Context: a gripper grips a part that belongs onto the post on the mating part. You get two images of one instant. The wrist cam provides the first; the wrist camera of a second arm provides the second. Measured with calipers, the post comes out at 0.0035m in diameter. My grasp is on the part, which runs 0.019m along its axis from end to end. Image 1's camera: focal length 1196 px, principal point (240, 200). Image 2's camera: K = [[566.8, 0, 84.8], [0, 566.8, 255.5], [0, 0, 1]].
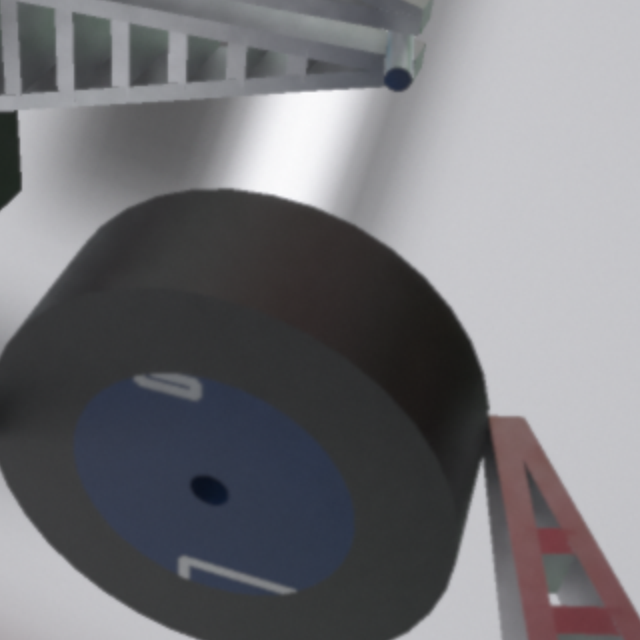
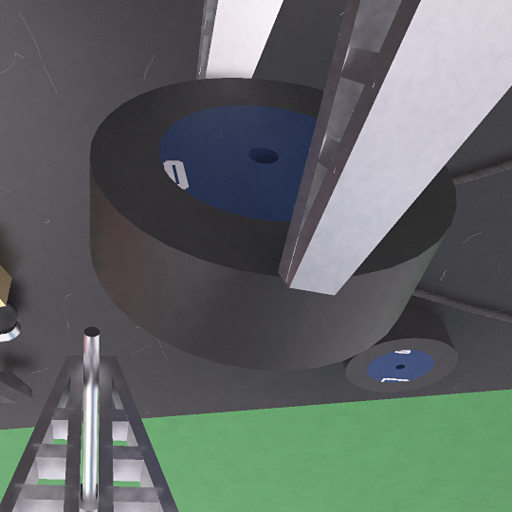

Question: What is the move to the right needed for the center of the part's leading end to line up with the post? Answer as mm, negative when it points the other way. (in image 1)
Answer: 11.0
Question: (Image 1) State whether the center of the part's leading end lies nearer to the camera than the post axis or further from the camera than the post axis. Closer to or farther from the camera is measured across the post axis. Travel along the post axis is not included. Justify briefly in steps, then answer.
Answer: Image 1: leading end at (265, 375), post at (398, 79)
Image 2: leading end at (240, 248), post at (91, 331)
Let g be the gap along the axis, d the offset away from image 1's camera, and s the offset to the right in image 1
s ≈ -11.0 mm
In image 1 it looks 34.6 mm out along the axis: 0.49 g + 0.87 d + 0.07 s = 34.6
In image 2 it looks 14.5 mm out along the axis: 0.78 g + 0.63 s = 14.5
Solving: g = 27.5 mm, d = 25.2 mm
So: further
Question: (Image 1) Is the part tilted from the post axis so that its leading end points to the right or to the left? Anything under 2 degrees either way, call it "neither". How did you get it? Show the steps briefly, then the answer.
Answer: Leading end at (265, 375)
10 mm back along its center line: (236, 434)
If it were straight, that would be at (254, 438)
The difference has a component of 18.1 px to the left
At about 9.19 px/mm, that's 18.1 / 9.19 = 2.0 mm
Its tail end leans asin(2.0 / 10) = 12° that way, so its leading end points to the right
So: right
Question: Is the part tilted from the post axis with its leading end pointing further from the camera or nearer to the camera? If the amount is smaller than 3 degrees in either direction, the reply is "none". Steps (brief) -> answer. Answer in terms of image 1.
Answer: Leading end at (265, 375)
10 mm back along its center line: (236, 434)
If it were straight, that would be at (254, 438)
The difference has a component of 0.6 px nearer to the camera
At about 6.42 px/mm, that's 0.6 / 6.42 = 0.1 mm
Its tail end leans asin(0.1 / 10) = 1° that way, so its leading end points further from the camera
So: none
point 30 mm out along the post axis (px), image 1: (388, 225)
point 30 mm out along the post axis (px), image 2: (93, 205)
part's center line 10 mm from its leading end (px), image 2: (252, 201)
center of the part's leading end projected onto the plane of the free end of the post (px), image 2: (219, 369)
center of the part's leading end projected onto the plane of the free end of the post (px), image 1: (290, 232)
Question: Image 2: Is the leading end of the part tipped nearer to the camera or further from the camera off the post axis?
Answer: further
